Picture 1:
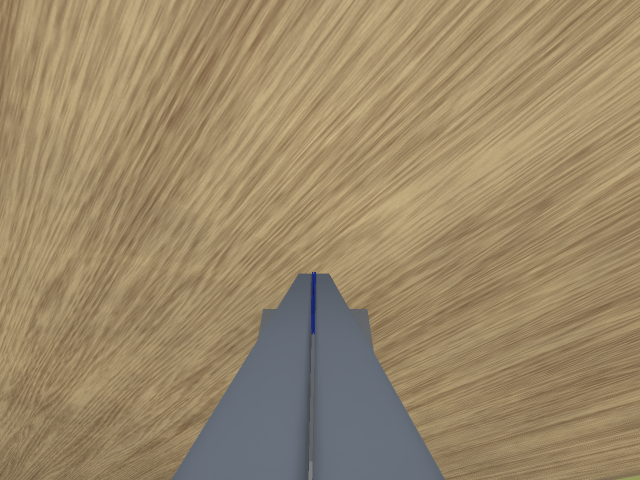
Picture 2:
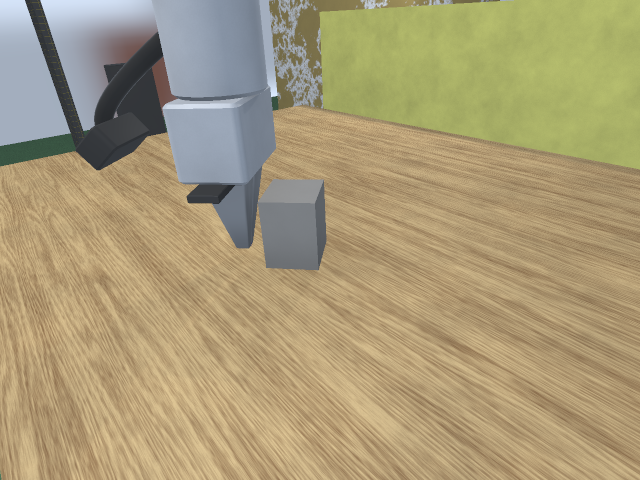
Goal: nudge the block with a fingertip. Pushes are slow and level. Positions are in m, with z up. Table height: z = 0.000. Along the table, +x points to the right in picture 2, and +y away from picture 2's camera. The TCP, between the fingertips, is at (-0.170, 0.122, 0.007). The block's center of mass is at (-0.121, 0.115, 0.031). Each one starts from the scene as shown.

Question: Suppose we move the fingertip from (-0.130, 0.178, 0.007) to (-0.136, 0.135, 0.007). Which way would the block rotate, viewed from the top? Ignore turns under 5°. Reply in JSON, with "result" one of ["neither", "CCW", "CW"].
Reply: {"result": "CCW"}

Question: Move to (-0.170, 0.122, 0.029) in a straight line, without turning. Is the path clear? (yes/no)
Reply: yes

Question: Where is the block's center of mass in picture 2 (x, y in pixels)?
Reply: (295, 223)
